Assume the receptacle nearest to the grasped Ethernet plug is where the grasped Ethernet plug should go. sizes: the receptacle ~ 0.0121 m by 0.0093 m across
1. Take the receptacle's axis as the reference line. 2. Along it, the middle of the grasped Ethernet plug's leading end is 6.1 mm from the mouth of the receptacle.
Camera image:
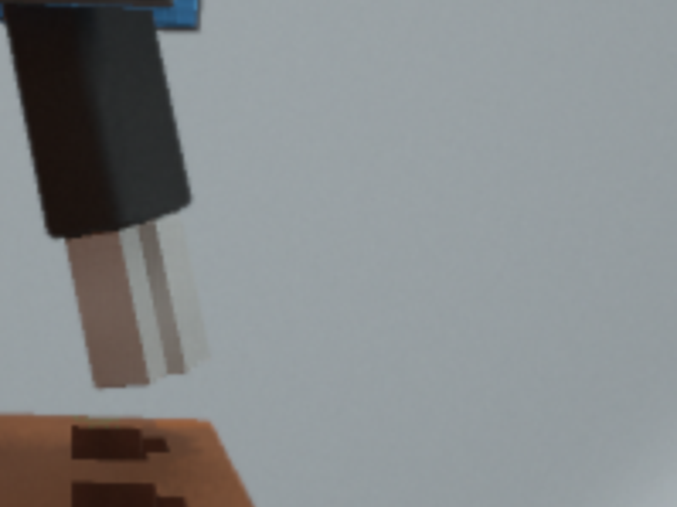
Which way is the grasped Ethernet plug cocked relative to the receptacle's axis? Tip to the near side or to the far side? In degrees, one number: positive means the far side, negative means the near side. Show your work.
If it were straight, the grasped Ethernet plug would be seen about 79° from end-on
It's seen about 78° from end-on
Its back end leans 79 - 78 = 1° to the near side, so its tip points to the far side
Final answer: 1
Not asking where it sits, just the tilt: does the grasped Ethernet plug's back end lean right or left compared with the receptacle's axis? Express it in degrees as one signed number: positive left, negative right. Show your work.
Tip at [152, 370]
30 mm back along its center line: [92, 78]
If it were straight, that would be at [167, 72]
The difference has a component of 73.6 px left
At about 9.61 px/mm, that's 73.6 / 9.61 = 7.7 mm
Its back end leans asin(7.7 / 30) = 15° that way, so its tip points right
Final answer: 15
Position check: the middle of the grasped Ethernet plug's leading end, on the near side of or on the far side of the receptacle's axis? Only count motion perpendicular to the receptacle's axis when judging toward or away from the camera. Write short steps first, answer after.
Tip at [152, 370], receptacle at [107, 442]
Gap along the axis ≈ 6.1 mm
Pushed straight in, it lands at [149, 433]
Its miss has a component of 11.4 px to the far side
Scale that way ≈ 2.64 px/mm
Offset = 11.4 / 2.64 = 4.3 mm
Final answer: Far side
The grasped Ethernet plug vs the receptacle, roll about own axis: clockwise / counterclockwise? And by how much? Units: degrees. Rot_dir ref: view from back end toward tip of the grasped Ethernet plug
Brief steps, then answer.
Across its tip, its midline runs from [117, 373] to [189, 367]
Matched to the receptacle, that would run from [110, 380] to [195, 360]
So it's rolled about 36° clockwise
Final answer: 36 degrees clockwise
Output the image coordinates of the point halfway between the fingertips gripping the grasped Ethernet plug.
[76, 14]
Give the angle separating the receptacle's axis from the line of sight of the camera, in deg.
76
